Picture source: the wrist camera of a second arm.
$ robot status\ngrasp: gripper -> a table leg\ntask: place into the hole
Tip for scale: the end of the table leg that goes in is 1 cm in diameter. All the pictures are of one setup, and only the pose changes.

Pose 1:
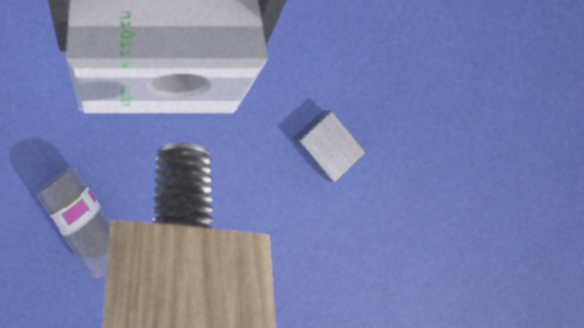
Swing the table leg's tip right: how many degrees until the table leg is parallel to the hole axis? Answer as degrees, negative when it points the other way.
-4
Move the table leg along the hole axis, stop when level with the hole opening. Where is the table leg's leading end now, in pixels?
[178, 77]

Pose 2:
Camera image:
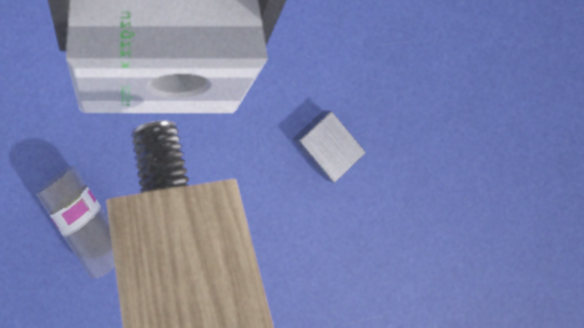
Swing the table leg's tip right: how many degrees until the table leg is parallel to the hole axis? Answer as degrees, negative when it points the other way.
9
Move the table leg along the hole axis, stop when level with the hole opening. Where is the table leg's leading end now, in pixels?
[152, 95]

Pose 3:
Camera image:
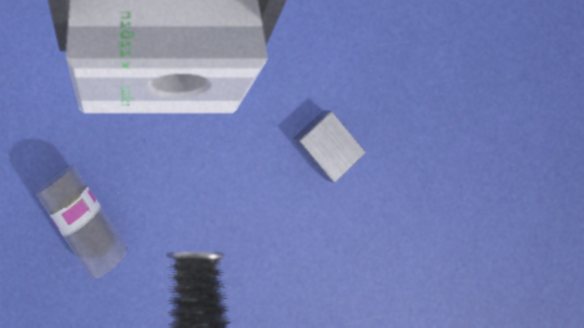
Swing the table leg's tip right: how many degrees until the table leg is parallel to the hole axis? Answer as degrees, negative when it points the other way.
0
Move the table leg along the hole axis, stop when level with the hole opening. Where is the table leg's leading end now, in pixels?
[183, 82]

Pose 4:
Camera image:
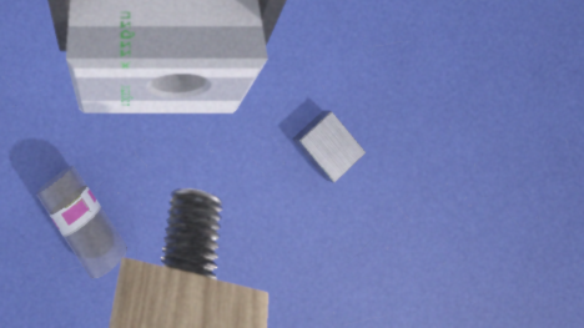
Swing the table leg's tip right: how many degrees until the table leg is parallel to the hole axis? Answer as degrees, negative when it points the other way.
-11
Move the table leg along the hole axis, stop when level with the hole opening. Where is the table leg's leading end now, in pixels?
[189, 94]

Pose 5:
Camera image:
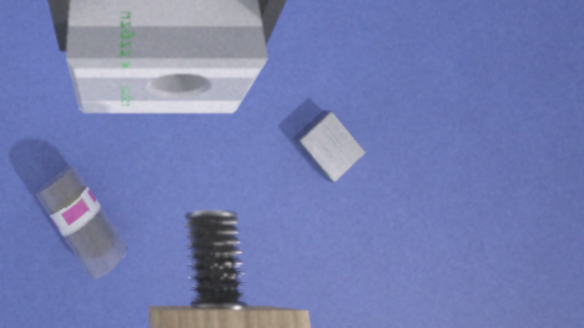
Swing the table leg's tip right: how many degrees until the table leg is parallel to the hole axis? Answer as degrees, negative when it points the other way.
0
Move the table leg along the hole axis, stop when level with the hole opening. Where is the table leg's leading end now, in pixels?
[199, 90]

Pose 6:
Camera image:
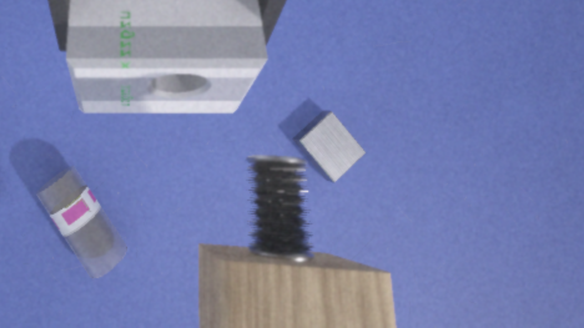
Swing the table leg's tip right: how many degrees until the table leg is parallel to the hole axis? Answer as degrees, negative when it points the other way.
-6
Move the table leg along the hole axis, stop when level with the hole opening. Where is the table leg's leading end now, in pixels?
[260, 64]

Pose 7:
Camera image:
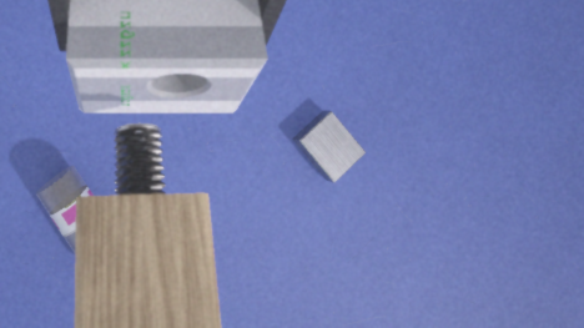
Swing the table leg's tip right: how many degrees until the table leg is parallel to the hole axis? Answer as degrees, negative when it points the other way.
2
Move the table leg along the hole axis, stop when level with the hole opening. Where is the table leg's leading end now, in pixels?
[137, 95]
